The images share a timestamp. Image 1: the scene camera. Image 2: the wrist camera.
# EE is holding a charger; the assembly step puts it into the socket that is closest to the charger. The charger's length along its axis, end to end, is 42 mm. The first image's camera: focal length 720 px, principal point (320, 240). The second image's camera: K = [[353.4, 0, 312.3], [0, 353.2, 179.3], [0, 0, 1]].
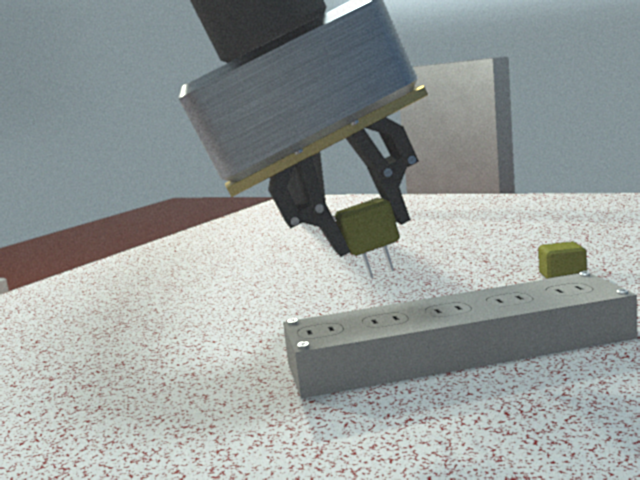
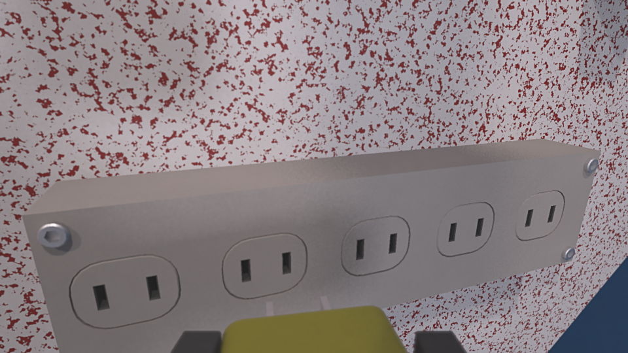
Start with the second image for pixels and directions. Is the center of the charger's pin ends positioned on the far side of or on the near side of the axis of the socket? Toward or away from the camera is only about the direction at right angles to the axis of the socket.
near side
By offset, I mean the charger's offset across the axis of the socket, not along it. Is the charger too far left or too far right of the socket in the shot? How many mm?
Right, 2.4 mm
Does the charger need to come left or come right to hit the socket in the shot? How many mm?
Left, 2.4 mm
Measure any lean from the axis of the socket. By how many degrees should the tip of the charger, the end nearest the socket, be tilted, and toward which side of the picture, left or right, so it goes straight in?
9° to the left
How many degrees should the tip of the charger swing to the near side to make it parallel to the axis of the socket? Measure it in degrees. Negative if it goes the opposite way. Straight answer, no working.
8
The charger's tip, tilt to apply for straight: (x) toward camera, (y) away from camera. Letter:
x
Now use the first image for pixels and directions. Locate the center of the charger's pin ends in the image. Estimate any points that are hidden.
(381, 274)
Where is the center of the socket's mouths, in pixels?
(385, 319)
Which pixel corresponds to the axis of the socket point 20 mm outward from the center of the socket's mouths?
(382, 286)
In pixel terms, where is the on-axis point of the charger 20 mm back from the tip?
(371, 241)
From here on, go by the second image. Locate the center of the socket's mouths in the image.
(266, 266)
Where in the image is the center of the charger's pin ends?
(296, 309)
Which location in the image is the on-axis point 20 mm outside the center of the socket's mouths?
(284, 306)
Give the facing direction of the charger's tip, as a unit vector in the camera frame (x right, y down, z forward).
[-0.16, -0.23, 0.96]
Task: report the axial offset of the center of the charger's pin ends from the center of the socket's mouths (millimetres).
26.6
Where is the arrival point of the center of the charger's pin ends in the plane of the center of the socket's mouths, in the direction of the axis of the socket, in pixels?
(270, 255)
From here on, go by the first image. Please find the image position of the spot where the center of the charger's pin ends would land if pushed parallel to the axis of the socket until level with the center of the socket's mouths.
(385, 317)
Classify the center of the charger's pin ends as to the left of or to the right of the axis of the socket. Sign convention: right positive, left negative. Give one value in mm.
0.4
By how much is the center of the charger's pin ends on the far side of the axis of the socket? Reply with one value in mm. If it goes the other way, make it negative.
3.9
